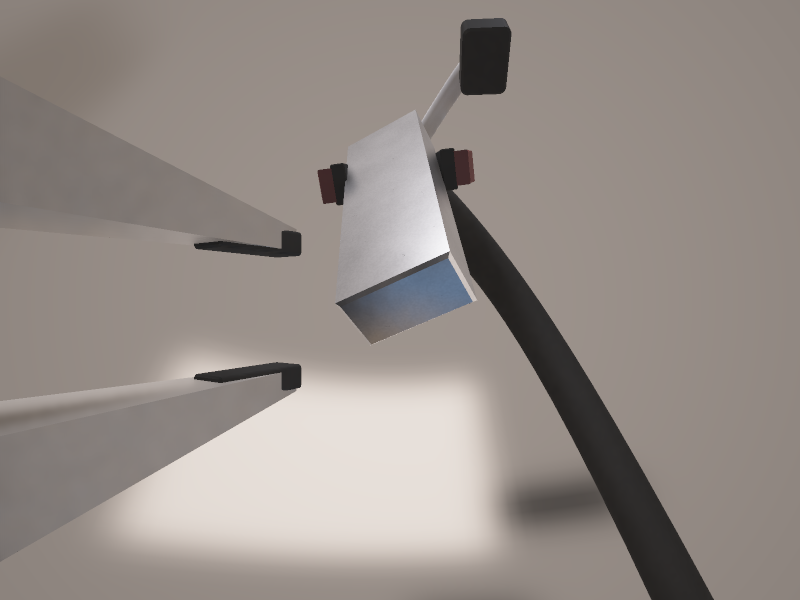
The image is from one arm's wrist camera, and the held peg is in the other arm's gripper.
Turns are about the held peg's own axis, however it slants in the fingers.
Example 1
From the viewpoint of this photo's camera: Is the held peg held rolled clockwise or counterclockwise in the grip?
counterclockwise
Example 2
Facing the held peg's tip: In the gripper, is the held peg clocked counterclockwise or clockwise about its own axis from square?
counterclockwise
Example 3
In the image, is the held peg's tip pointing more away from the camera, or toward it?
toward
